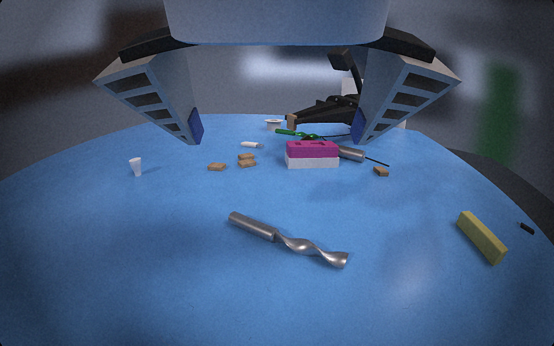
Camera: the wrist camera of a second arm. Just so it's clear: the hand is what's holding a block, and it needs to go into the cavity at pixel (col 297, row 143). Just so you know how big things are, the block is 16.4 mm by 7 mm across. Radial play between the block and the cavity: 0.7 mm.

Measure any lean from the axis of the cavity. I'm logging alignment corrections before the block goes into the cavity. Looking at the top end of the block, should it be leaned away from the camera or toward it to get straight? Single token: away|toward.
away
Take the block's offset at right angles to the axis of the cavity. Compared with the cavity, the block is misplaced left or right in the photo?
Left
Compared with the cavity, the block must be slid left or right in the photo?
Right
